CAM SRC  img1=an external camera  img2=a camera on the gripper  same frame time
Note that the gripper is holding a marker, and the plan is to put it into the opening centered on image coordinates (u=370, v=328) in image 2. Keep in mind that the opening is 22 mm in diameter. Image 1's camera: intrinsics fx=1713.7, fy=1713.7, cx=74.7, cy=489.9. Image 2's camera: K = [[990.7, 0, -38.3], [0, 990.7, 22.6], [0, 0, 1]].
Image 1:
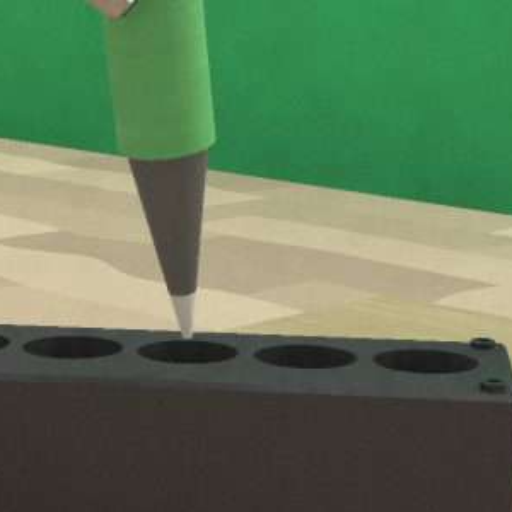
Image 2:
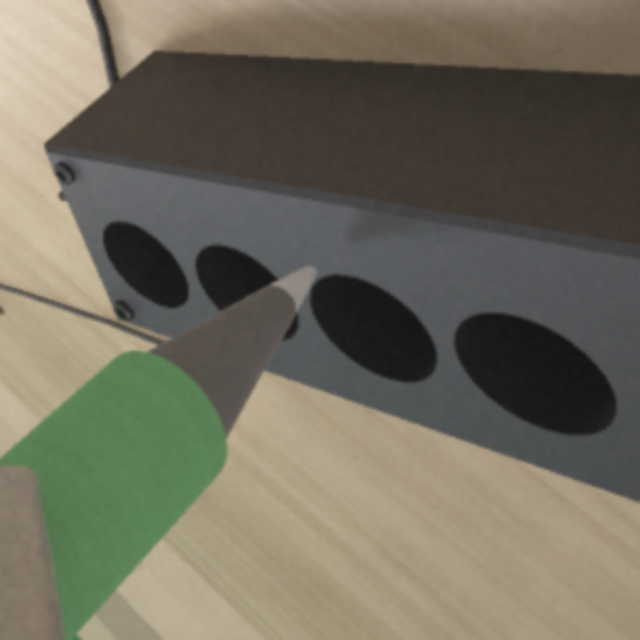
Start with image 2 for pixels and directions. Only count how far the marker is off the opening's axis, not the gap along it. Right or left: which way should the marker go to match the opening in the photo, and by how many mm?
Right, 12 mm
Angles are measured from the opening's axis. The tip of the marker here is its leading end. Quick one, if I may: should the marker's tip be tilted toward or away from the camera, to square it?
Toward
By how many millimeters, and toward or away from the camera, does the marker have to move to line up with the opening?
12 mm away from the camera.
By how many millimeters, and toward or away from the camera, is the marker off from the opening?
12 mm toward the camera.
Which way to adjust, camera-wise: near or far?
Far.
